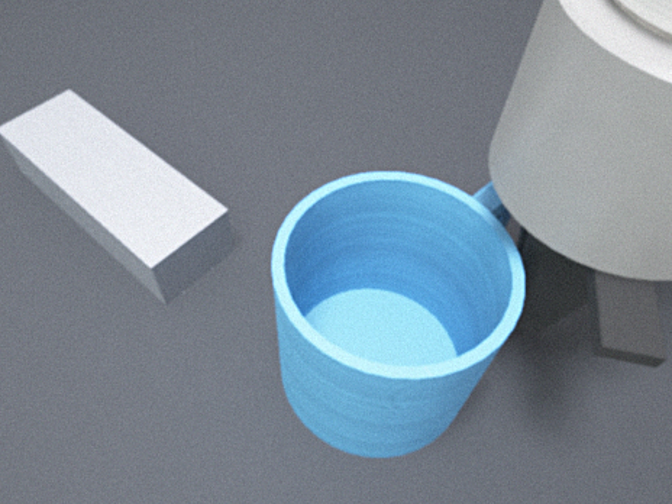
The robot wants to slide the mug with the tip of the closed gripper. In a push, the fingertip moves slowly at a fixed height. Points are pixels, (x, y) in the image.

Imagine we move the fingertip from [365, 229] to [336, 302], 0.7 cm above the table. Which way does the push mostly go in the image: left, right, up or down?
down

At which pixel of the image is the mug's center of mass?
[391, 319]

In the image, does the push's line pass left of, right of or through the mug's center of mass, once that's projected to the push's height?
Left of it

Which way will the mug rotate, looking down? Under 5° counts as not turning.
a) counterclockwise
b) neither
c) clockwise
a
